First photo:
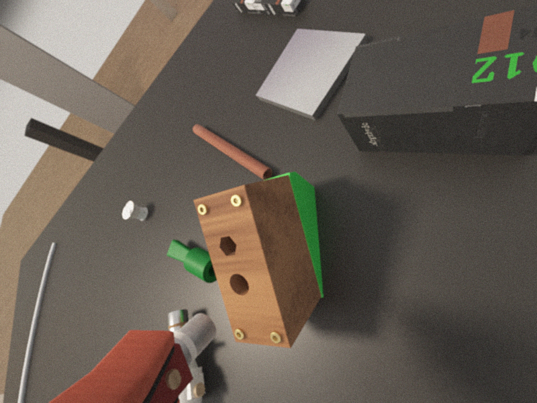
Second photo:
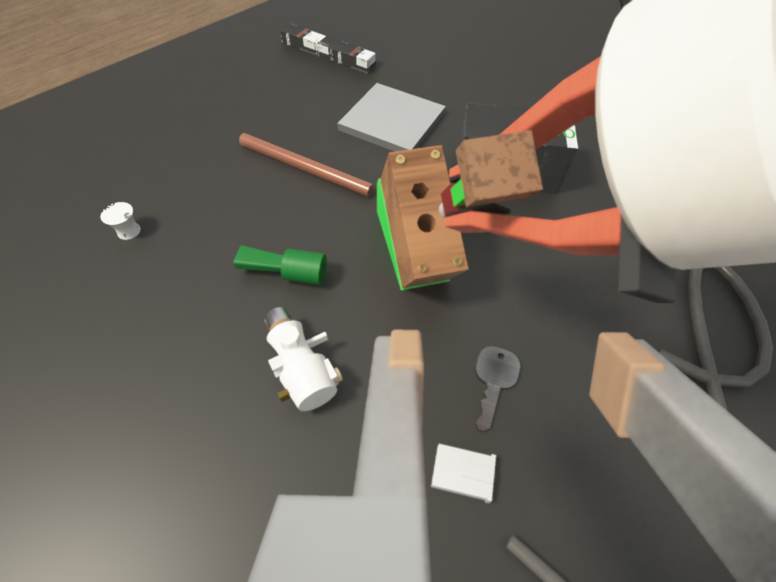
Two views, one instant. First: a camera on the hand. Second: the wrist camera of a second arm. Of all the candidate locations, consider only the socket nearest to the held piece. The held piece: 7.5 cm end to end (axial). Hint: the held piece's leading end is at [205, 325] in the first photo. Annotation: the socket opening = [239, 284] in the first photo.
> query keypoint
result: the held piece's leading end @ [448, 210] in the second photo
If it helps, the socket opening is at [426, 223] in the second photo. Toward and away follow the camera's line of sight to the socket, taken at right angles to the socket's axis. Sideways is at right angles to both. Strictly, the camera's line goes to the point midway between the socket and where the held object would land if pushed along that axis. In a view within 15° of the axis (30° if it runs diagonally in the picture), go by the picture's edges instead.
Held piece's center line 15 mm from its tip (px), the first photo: [172, 358]
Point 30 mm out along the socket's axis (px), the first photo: [191, 323]
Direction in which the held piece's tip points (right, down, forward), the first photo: [0.48, -0.26, 0.84]
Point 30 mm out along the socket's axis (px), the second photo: [439, 207]
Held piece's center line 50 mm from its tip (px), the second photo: [480, 183]
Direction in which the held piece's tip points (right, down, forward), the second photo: [-0.12, 0.03, 0.99]
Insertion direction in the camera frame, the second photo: [-0.13, 0.11, 0.99]
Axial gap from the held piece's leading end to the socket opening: 28.3 mm
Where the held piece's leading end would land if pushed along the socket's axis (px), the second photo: [435, 224]
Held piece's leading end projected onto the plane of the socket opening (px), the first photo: [248, 287]
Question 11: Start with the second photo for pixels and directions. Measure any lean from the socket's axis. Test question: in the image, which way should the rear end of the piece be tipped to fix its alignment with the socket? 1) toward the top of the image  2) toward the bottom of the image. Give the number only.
1
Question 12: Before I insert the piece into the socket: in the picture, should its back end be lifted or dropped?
Lifted
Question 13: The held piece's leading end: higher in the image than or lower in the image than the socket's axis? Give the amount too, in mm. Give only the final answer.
Lower, 0.6 mm
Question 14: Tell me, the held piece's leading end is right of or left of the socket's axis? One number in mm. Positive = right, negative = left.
5.2
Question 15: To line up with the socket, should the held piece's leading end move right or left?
Left
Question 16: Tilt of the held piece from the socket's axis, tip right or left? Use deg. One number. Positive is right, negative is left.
0
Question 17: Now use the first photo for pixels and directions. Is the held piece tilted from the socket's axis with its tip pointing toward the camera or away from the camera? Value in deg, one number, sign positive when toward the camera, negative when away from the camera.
3
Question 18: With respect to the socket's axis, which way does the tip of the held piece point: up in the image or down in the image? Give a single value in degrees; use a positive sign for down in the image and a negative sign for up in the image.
-3
